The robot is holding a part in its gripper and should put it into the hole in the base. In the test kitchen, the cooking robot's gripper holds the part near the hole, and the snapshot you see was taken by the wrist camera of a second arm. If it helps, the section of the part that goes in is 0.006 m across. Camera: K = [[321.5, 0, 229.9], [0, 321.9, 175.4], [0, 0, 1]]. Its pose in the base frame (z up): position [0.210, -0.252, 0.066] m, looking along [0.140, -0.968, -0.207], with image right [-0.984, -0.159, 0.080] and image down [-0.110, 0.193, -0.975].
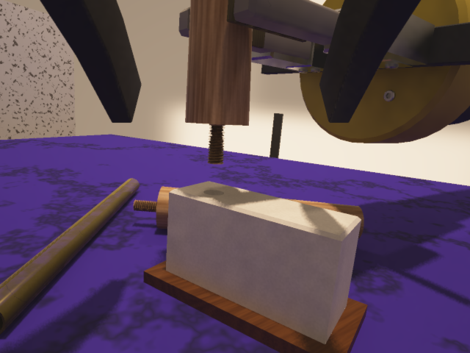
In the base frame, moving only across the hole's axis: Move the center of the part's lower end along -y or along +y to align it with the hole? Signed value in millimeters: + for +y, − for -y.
2
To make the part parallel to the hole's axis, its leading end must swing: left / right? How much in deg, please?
2° left
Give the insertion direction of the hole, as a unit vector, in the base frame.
[0.00, 0.00, -1.00]
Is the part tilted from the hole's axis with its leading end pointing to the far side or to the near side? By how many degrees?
2° to the near side
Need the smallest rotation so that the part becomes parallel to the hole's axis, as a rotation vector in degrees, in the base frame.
[-2, -2, 0]
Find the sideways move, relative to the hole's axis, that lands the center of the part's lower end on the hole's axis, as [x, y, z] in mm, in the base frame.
[-0.6, 2.5, 0.0]
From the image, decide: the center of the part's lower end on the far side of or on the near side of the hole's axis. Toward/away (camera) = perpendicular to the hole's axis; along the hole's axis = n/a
far side
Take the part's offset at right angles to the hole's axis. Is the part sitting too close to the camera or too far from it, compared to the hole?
Too far
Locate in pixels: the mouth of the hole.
[213, 192]
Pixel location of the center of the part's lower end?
[215, 163]
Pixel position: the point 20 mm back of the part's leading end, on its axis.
[217, 105]
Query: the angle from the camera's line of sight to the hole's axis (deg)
75
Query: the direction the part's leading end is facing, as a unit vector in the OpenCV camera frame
[-0.05, 0.98, 0.17]
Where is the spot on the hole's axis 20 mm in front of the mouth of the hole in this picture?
[217, 136]
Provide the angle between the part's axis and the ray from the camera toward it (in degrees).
82
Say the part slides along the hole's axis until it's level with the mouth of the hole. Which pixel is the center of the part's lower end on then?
[213, 190]
